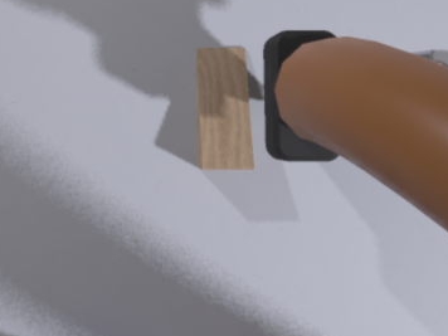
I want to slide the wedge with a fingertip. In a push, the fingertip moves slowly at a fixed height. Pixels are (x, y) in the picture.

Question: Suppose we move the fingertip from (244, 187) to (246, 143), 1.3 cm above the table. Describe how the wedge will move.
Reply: It slides, and turns counterclockwise by about 15° (seen from above).
